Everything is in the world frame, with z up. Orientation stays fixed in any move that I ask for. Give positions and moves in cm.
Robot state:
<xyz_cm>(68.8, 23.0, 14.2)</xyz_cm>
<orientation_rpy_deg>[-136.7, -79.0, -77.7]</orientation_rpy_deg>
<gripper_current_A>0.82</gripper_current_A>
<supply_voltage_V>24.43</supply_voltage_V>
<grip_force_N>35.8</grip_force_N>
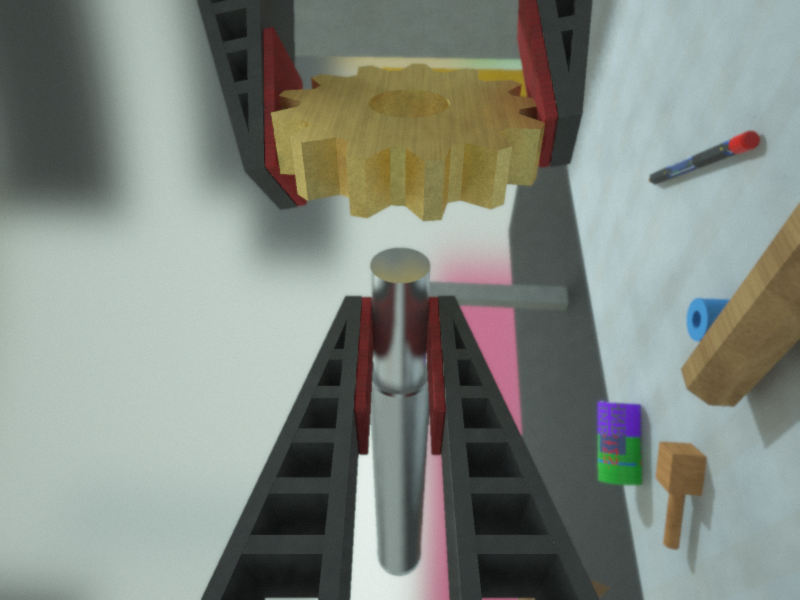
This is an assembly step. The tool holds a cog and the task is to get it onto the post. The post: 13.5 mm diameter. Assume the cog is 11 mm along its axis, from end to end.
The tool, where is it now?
(68.8, 23.0, 14.2)
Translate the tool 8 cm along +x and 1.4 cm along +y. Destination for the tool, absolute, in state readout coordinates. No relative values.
(76.8, 24.4, 14.2)
